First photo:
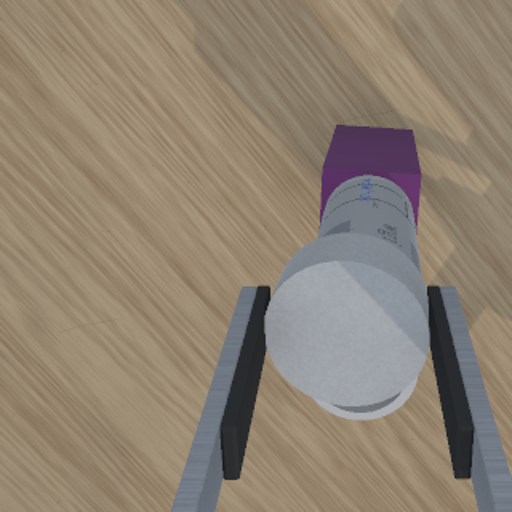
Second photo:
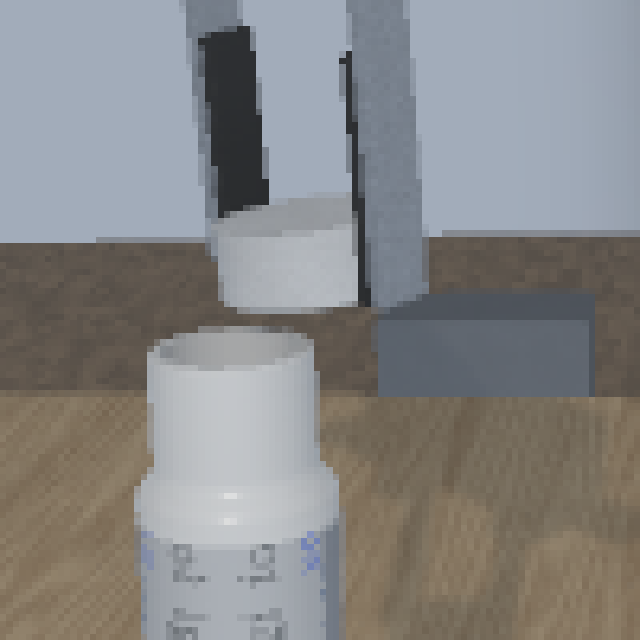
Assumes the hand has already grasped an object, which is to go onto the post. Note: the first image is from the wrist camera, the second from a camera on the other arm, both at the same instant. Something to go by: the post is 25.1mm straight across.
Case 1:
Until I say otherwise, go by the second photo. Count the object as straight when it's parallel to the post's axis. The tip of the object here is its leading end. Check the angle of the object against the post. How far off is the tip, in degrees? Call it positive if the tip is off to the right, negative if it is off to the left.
+4°
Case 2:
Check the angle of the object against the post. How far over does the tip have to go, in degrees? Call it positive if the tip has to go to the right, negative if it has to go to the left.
-4°
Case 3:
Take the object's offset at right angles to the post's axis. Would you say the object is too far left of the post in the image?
No
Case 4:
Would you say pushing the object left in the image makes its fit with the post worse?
No
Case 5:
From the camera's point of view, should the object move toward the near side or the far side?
Toward the near side.
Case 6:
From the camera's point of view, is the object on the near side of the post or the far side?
The far side.
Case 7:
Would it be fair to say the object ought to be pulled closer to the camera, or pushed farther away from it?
pulled
